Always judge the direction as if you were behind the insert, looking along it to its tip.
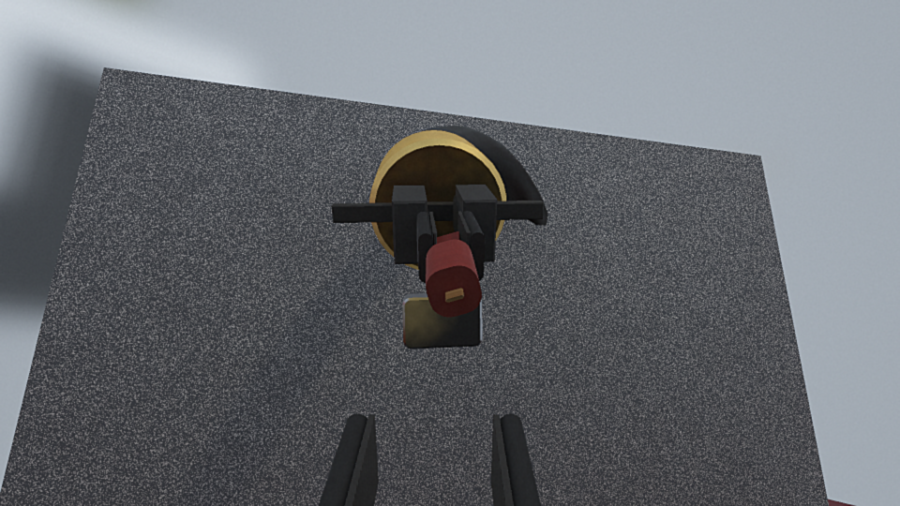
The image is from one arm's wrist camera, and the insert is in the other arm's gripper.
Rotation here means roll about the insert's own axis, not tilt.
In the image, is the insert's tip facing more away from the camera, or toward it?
toward
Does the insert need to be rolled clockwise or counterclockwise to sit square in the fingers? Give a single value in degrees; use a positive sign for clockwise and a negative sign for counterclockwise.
-16
